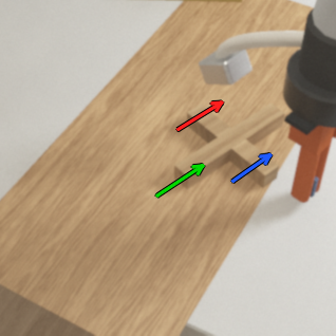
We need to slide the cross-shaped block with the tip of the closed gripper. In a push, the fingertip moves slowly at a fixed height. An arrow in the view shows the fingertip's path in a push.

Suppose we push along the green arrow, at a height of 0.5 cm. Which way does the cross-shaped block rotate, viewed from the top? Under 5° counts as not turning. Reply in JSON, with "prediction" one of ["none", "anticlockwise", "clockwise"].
{"prediction": "none"}

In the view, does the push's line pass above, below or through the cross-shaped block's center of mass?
Through it

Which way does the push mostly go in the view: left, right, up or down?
right

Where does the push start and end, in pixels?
From (157, 195) to (202, 165)
